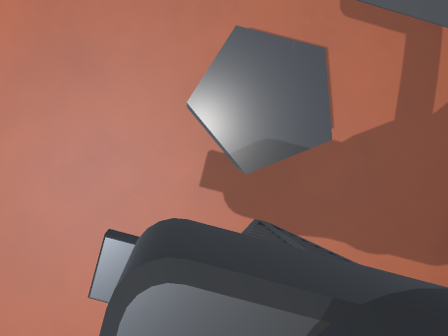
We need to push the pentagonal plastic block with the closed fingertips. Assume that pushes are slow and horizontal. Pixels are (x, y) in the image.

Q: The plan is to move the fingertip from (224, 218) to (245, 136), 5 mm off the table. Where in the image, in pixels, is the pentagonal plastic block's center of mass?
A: (258, 100)

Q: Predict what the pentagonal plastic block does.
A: It slides along with almost no turn.
